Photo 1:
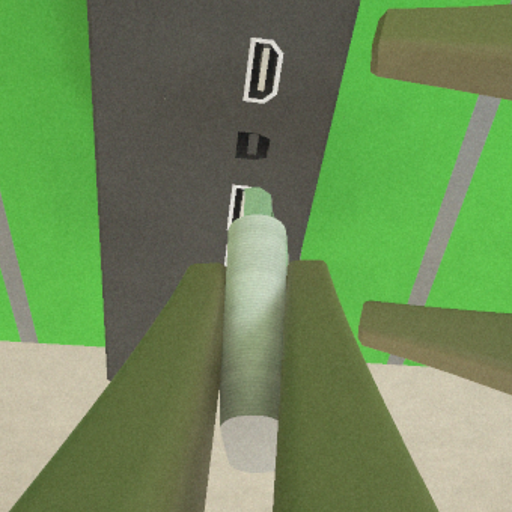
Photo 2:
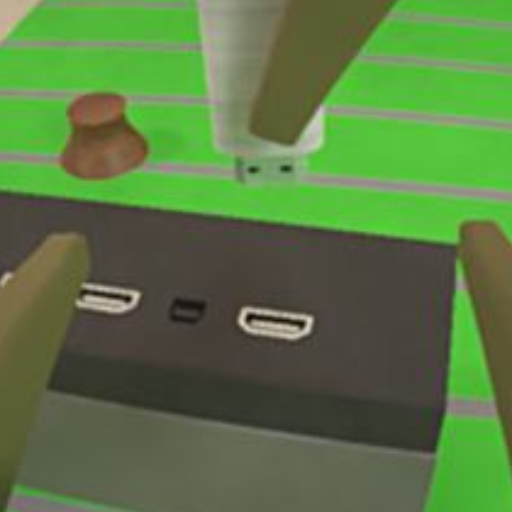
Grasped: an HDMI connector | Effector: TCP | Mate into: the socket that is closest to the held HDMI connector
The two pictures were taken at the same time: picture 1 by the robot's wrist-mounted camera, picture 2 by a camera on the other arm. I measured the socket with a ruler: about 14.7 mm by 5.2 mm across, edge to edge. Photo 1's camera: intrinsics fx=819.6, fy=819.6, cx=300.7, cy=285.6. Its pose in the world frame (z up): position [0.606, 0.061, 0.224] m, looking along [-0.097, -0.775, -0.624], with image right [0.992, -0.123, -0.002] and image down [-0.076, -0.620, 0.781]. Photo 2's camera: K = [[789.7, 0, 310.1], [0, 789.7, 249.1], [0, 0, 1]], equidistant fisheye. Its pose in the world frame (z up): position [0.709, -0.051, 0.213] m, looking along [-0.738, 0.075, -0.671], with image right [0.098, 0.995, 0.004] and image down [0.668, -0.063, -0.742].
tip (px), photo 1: (260, 213)
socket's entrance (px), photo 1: (263, 72)
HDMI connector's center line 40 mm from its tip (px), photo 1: (256, 406)
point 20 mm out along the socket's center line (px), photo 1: (260, 133)
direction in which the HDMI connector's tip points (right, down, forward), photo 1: [-0.01, -0.80, 0.60]
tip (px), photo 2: (271, 179)
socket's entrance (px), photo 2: (274, 323)
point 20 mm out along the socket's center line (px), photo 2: (272, 261)
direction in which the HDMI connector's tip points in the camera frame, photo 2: [0.03, 0.73, 0.68]
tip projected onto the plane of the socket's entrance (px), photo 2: (276, 326)
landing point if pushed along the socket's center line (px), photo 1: (267, 70)

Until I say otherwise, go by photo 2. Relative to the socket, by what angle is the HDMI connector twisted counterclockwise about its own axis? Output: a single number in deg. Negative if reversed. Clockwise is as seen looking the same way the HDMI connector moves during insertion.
11

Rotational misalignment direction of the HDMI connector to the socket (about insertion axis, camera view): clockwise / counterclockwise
counterclockwise

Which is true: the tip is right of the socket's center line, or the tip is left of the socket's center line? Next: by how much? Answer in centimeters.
right, 0.05 cm

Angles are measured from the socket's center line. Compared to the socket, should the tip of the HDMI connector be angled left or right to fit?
Left.

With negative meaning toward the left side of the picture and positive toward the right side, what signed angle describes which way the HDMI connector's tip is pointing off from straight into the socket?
+2°

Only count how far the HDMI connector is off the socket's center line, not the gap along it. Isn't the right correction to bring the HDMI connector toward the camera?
No

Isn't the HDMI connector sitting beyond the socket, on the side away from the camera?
No

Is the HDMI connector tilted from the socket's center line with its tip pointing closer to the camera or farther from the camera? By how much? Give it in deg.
farther, 1°
